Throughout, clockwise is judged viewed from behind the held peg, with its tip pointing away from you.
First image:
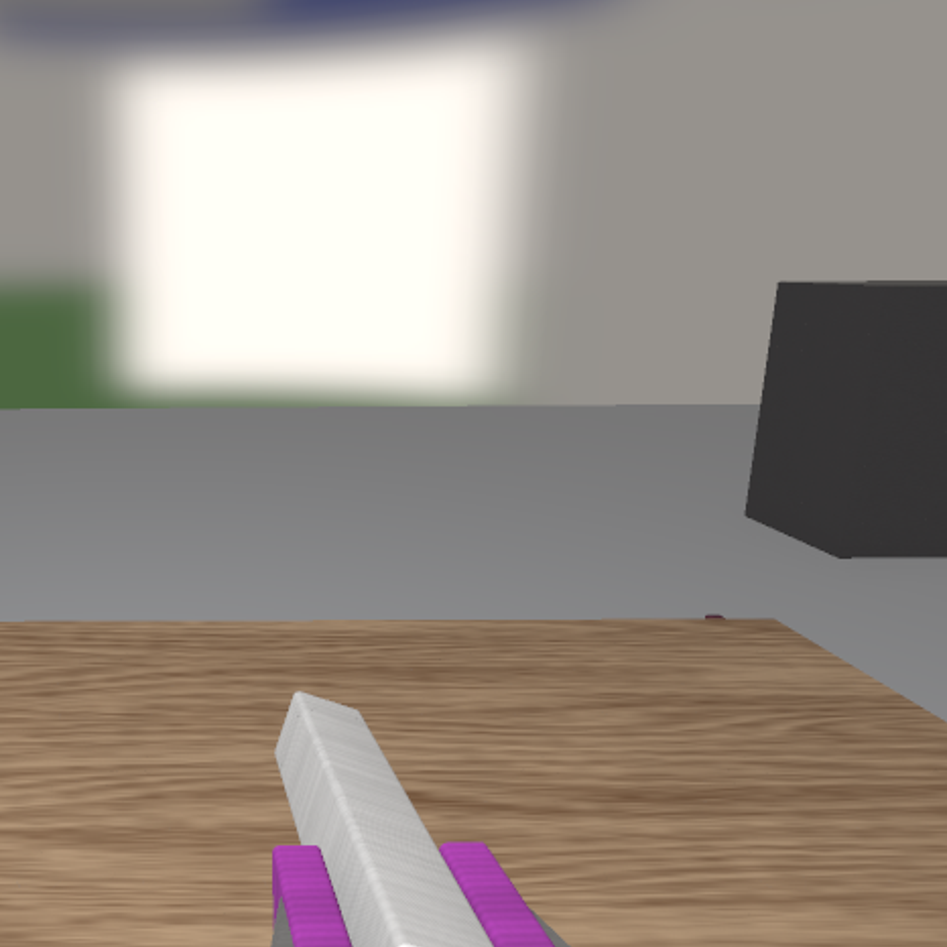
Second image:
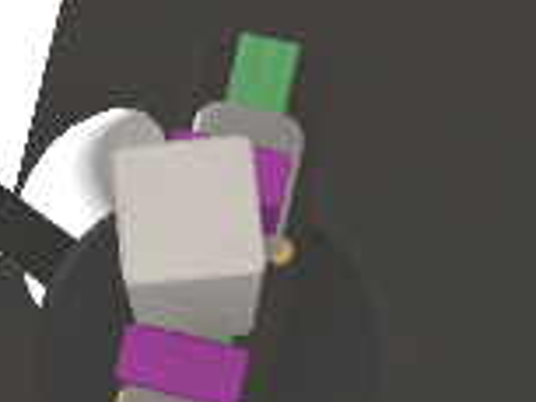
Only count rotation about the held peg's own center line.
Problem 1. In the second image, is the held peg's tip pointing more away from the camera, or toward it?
Toward
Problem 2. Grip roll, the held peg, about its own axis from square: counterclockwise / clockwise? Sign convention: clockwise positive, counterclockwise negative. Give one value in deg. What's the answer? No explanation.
+19
